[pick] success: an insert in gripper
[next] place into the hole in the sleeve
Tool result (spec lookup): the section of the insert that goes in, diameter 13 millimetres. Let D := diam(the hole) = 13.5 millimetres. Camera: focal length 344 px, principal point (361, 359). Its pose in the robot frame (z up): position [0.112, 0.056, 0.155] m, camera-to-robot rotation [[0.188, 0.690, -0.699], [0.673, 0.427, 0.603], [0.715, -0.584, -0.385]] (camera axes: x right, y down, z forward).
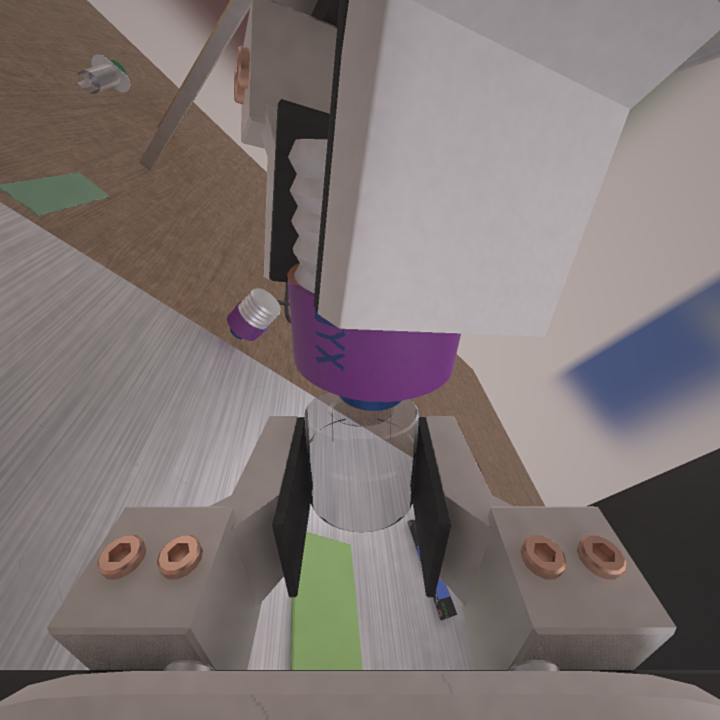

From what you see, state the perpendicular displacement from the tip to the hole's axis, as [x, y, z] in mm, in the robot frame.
[-11.4, 4.2, -3.3]
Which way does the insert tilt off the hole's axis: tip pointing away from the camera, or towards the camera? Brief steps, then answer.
Tip at (370, 389)
10 mm back along its center line: (374, 340)
If it were straight, that would be at (371, 335)
The difference has a component of 3.2 px towards the camera
At about 1.64 px/mm, that's 3.2 / 1.64 = 2.0 mm
Its back end leans asin(2.0 / 10) = 12° that way, so its tip points away from the camera
So: away
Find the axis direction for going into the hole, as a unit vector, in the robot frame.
[0.42, 0.60, -0.68]
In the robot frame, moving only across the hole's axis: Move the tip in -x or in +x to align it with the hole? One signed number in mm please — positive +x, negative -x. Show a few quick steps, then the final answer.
Move right ≈ -1.8 mm, along [0.20, 0.67, 0.72]
Move away from the camera ≈ 12.4 mm, along [-0.89, 0.43, -0.16]
x: -1.8 × 0.2 + 12.4 × -0.89 = -11.4 mm
So: -11.4
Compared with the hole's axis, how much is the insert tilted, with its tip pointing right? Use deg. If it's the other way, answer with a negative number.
-3
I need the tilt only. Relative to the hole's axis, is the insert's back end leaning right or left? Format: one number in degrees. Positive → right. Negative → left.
3
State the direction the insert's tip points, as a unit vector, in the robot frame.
[0.23, 0.64, -0.73]
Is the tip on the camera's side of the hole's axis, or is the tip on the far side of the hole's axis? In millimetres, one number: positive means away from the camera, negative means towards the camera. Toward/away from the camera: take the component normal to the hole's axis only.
-12.4
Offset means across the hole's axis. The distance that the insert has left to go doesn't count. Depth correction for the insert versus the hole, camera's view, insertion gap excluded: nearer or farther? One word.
farther
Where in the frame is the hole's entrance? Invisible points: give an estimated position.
(361, 408)
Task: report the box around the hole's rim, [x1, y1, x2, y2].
[331, 395, 391, 423]
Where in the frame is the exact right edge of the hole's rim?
(391, 408)
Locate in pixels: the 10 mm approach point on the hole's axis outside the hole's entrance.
(361, 366)
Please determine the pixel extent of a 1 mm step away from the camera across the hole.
2.1
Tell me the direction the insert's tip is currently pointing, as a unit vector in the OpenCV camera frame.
[-0.05, 0.86, 0.51]
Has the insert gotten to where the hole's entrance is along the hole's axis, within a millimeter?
no
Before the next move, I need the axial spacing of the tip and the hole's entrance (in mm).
10.4
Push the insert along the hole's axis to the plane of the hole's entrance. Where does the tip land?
(370, 438)
